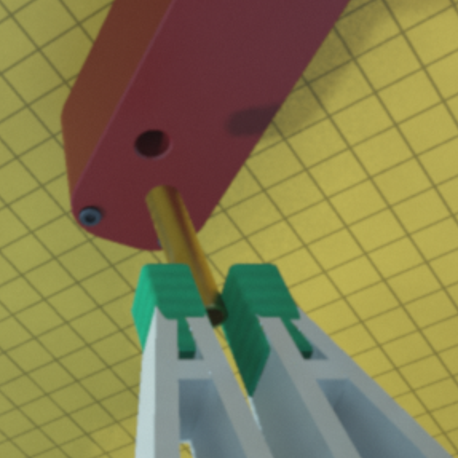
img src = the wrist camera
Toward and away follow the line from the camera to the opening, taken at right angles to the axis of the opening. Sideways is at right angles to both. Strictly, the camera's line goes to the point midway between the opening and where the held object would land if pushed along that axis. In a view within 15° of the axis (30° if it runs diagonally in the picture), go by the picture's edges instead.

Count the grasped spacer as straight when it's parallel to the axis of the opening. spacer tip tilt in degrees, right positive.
-3.7

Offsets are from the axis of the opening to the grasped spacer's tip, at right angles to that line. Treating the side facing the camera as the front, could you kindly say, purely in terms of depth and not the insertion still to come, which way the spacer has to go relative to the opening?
Toward the back

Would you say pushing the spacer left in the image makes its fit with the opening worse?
Yes

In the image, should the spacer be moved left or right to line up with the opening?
Right

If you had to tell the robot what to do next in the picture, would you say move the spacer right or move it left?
I'd say move it right.

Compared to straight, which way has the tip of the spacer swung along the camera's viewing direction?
Toward the camera

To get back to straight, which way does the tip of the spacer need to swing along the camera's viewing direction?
Away from the camera

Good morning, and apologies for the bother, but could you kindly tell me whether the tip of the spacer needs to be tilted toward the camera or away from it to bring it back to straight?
Away
